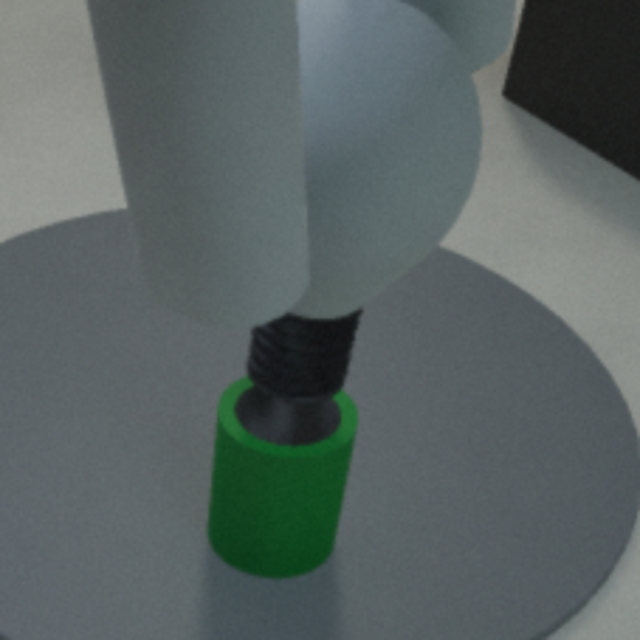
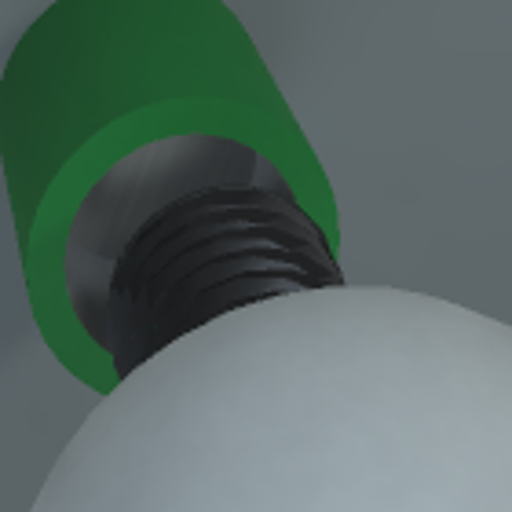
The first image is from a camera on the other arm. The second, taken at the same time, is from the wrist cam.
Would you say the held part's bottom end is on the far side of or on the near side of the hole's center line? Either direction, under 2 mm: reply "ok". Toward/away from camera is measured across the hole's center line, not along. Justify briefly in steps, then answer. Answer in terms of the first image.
The first image: leading end at [295, 374], hole at [288, 412]
The second image: leading end at [219, 290], hole at [185, 252]
Let g be the gap along the axis, d the offset away from the first image's camera, and s the offset to the right in the first image
s ≈ 0.3 mm
In the first image it looks 4.3 mm out along the axis: 0.8 g + 0.6 d = 4.3
In the second image it looks 0.9 mm across the axis (right is positive): 0.99 d + 0.14 s = 0.9
Solving: g = 4.7 mm, d = 0.9 mm
Answer: ok
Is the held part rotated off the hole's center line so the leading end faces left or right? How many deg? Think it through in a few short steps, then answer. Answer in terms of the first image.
Leading end at [295, 374]
30 mm back along its center line: [343, 127]
If it were straight, that would be at [331, 121]
The difference has a component of 12.3 px right
At about 10.24 px/mm, that's 12.3 / 10.24 = 1.2 mm
Its rear end leans asin(1.2 / 30) = 2° that way, so its leading end points left
Answer: Left, 2°
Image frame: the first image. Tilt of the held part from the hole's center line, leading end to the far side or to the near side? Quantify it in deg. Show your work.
Leading end at [295, 374]
30 mm back along its center line: [343, 127]
If it were straight, that would be at [331, 121]
The difference has a component of 4.0 px to the near side
At about 4.68 px/mm, that's 4.0 / 4.68 = 0.9 mm
Its rear end leans asin(0.9 / 30) = 2° that way, so its leading end points to the far side
Answer: Far side, 2°
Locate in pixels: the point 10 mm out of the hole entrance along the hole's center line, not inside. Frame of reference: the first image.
[298, 340]
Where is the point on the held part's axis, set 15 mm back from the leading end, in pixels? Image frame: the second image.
[283, 476]
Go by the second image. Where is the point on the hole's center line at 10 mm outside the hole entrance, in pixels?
[221, 350]
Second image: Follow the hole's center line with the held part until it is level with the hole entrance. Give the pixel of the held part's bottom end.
[203, 247]
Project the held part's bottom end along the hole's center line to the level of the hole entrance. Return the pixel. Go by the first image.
[290, 407]
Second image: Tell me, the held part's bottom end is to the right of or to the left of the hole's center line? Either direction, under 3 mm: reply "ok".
ok
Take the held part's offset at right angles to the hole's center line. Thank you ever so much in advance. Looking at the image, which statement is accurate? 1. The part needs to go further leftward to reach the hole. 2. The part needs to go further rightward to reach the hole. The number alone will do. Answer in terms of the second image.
1
